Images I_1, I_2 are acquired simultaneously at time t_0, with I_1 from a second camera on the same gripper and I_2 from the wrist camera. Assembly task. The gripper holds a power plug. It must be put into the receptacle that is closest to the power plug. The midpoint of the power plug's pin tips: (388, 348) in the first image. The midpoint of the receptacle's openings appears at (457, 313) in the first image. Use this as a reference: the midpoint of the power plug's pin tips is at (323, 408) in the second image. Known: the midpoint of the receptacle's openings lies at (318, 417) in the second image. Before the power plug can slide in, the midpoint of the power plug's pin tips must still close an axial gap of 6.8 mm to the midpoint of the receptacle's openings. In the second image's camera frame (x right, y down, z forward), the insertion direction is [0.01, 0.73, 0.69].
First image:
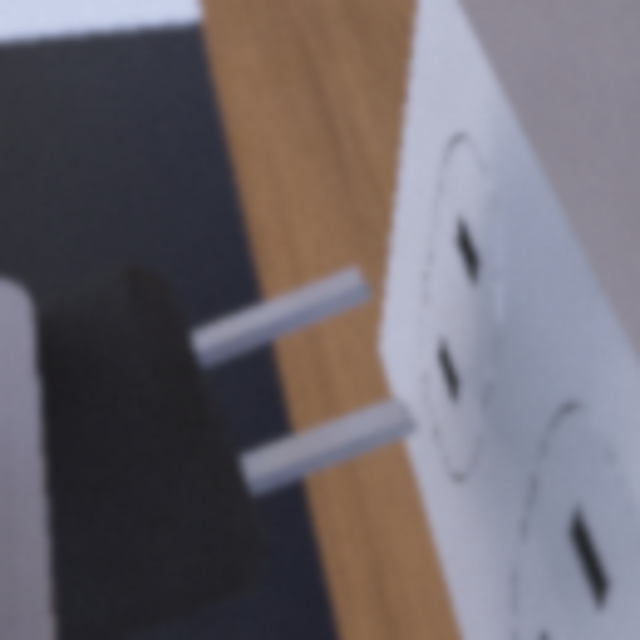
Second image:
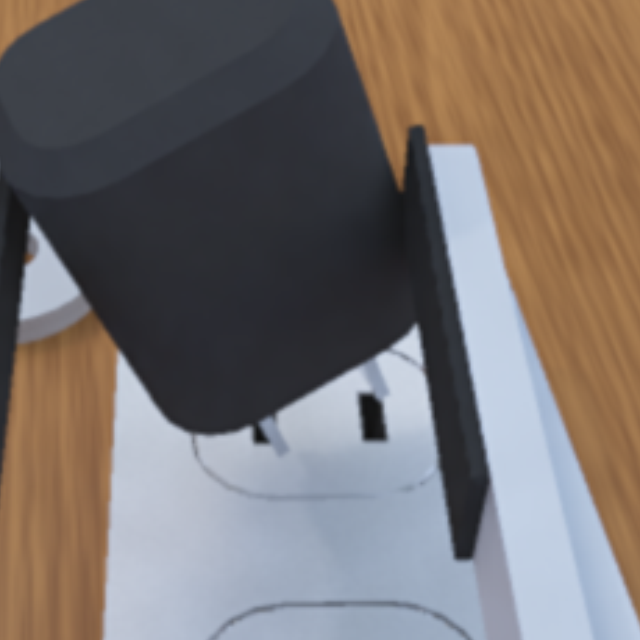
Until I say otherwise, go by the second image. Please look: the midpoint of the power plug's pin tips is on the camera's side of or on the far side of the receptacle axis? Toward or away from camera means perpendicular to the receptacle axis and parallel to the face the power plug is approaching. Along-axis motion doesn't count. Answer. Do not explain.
camera's side
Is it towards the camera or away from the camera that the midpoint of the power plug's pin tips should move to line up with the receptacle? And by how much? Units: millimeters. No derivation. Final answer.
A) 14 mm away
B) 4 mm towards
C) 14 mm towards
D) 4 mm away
D
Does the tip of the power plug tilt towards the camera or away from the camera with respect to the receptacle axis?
away
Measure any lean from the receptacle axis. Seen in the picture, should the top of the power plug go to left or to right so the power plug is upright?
right
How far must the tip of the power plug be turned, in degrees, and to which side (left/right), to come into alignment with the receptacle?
17 degrees, left
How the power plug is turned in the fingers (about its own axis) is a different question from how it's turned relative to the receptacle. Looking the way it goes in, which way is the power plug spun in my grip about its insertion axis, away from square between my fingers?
Counterclockwise
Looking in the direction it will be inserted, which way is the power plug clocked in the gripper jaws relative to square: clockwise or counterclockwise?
Counterclockwise
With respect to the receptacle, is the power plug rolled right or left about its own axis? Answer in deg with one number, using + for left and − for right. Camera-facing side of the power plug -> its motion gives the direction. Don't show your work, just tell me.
-21
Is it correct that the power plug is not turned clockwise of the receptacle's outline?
Yes
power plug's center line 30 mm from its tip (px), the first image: (70, 474)
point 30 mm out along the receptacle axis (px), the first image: (119, 338)
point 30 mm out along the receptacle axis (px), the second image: (328, 226)
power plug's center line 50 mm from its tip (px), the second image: (168, 94)
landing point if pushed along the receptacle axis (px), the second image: (321, 447)
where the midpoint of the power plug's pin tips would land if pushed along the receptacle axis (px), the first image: (468, 342)
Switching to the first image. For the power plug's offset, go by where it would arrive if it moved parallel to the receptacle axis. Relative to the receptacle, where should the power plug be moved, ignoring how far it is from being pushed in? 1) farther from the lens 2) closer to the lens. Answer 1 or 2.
1
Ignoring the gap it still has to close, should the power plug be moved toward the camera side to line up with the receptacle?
No
